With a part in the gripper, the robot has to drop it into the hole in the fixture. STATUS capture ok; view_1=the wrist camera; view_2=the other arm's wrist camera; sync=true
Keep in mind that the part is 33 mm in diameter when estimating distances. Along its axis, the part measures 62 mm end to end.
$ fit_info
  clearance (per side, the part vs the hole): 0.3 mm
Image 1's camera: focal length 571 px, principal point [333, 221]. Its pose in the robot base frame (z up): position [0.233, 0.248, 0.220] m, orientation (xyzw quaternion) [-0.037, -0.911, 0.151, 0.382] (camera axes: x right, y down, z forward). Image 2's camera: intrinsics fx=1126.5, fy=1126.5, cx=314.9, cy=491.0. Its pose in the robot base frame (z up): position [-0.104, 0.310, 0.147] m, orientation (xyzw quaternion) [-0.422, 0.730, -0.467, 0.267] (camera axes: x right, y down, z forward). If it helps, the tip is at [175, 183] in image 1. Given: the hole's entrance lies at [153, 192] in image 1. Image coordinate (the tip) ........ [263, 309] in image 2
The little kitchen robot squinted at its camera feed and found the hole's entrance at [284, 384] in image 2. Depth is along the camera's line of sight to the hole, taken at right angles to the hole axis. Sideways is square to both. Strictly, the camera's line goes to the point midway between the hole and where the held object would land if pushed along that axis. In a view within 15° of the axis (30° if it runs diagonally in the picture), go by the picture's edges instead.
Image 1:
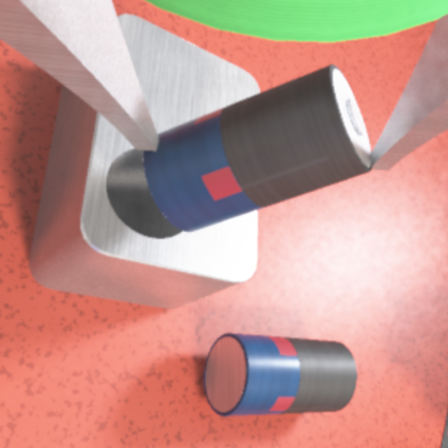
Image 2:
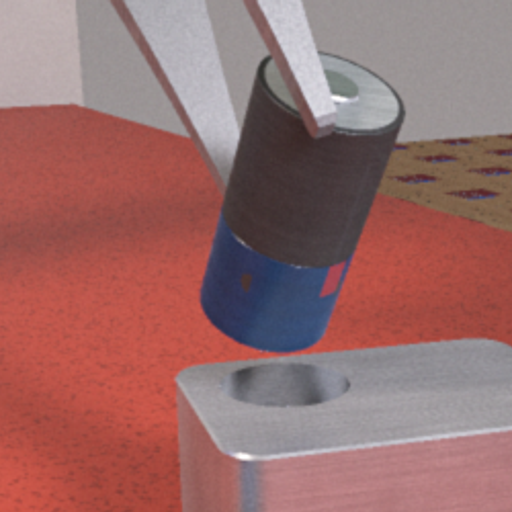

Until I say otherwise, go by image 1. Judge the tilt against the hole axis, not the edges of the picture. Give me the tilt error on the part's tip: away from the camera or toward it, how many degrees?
Toward the camera, 24°

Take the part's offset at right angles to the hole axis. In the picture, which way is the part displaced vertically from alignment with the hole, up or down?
Down

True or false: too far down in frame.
True

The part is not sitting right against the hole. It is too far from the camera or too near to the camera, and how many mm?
Too near to the camera, by 5.0 mm.

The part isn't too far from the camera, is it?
No, it isn't.
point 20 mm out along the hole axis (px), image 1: [183, 171]
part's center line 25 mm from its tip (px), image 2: [289, 227]
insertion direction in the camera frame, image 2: [0.00, 0.91, 0.42]
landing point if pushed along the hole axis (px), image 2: [264, 383]
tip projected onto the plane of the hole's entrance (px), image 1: [146, 203]

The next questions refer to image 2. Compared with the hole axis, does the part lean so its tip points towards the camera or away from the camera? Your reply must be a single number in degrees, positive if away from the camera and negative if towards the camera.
23

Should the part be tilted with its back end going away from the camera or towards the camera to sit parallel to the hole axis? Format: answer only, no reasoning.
away

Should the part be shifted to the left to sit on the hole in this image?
No

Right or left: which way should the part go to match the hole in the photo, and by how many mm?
Right, 5.2 mm
